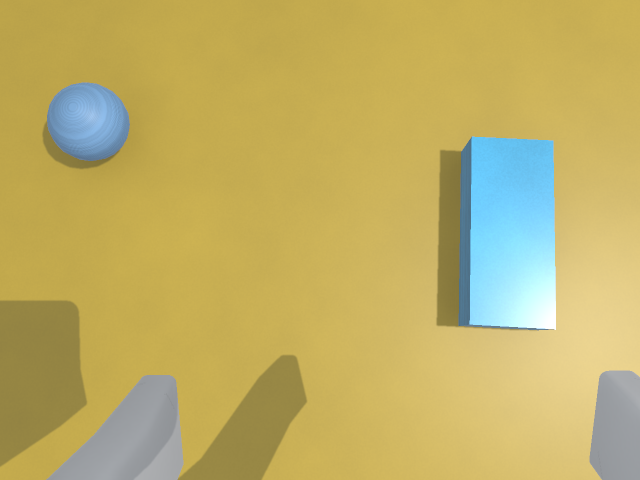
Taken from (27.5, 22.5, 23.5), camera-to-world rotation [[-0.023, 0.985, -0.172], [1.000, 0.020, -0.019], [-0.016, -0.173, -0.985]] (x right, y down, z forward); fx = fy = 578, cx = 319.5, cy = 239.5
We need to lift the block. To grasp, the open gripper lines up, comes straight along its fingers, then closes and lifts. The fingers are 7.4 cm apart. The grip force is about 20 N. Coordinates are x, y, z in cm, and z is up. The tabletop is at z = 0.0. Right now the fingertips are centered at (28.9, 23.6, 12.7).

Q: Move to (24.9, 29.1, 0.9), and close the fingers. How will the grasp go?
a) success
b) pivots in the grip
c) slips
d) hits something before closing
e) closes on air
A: a
